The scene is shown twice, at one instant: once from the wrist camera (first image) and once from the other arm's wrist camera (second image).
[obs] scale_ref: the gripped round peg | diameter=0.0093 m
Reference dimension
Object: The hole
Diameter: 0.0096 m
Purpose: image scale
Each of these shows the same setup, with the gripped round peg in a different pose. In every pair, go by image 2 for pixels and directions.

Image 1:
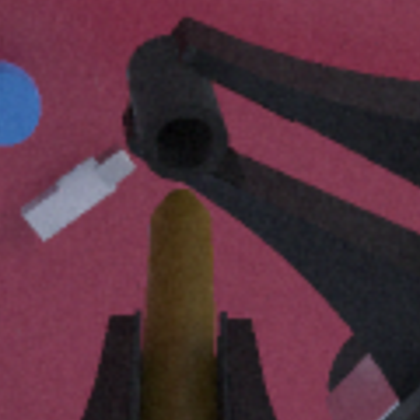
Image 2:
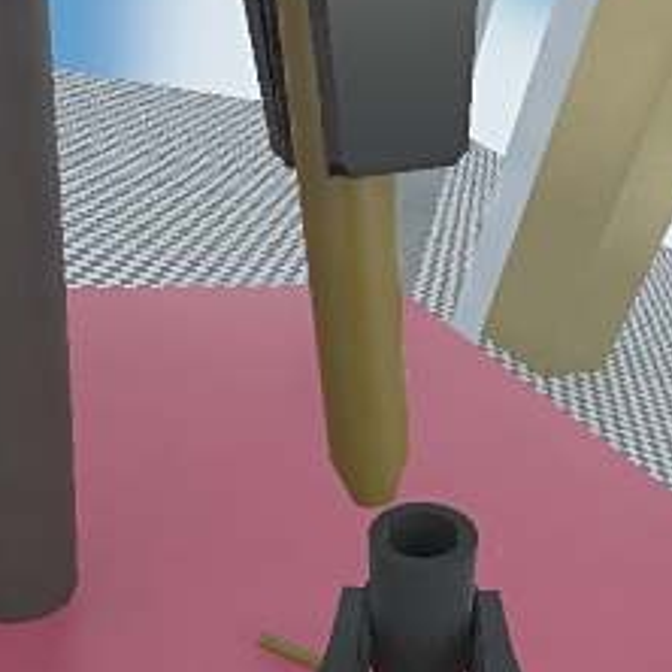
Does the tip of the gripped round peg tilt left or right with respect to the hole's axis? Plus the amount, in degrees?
4° right

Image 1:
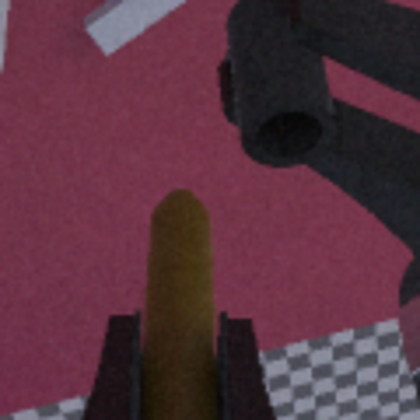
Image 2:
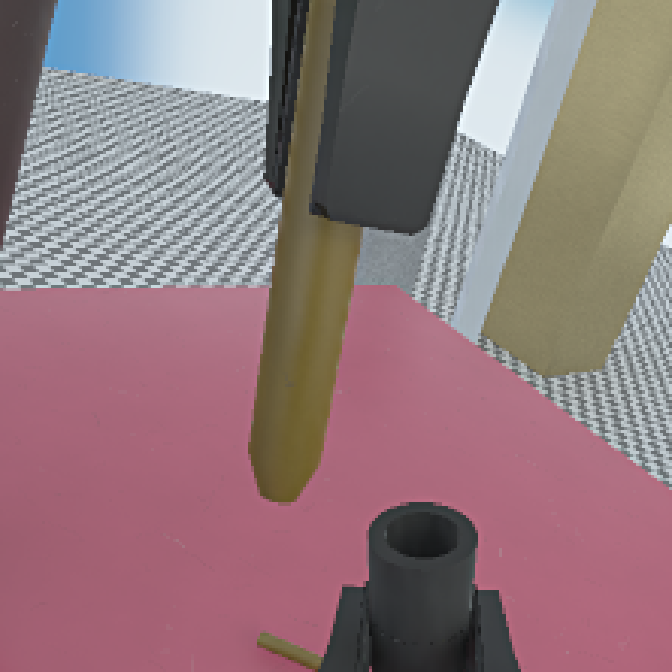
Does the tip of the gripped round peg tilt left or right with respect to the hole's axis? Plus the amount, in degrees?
13° left

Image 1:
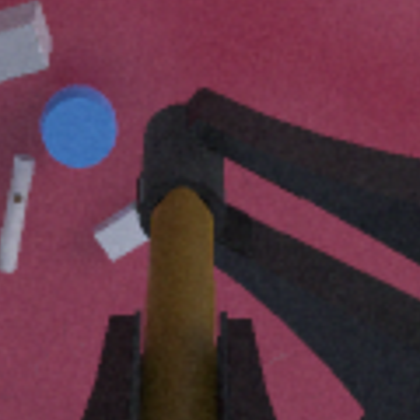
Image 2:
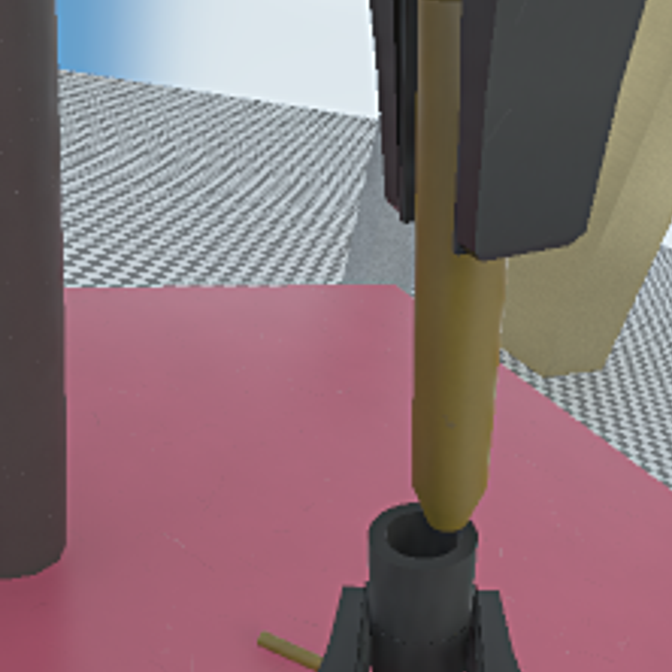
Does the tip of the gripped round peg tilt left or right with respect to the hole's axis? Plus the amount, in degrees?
0°

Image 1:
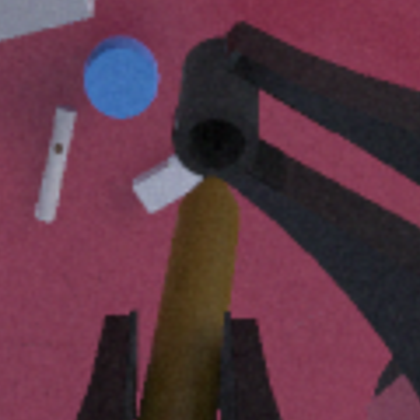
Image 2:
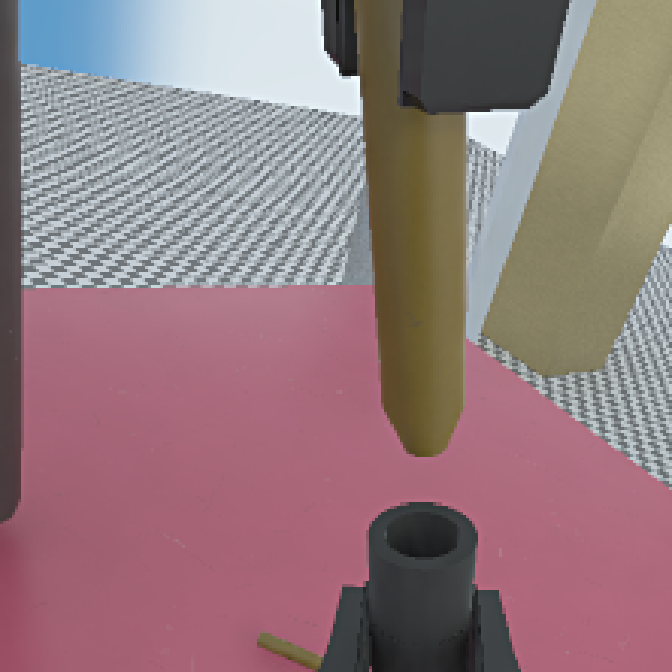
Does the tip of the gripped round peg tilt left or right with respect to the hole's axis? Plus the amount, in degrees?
3° right

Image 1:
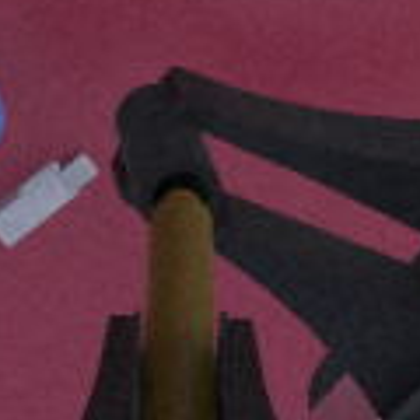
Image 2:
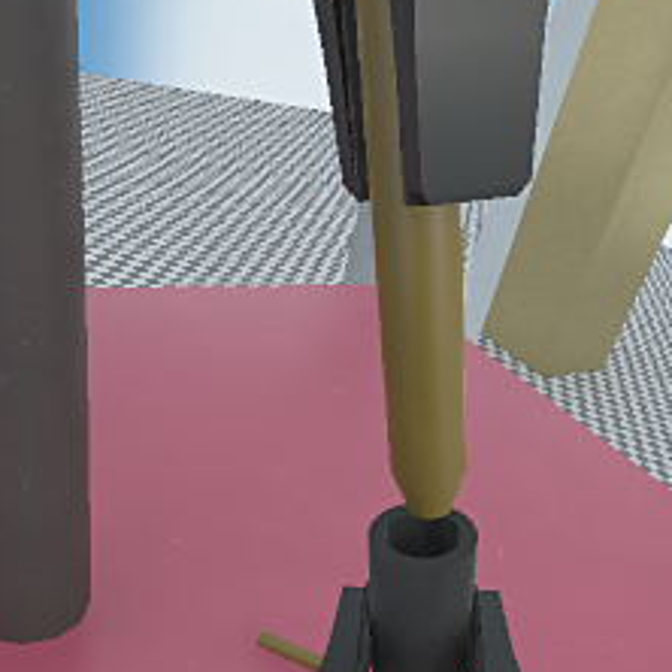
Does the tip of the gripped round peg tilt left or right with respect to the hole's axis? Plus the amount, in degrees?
5° right

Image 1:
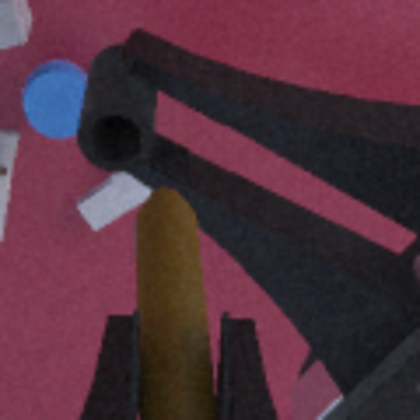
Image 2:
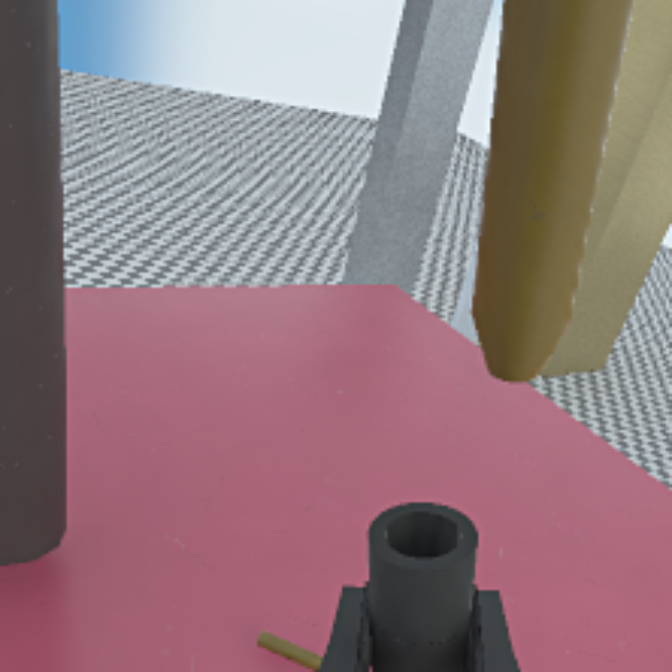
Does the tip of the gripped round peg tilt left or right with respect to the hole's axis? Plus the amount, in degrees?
2° left
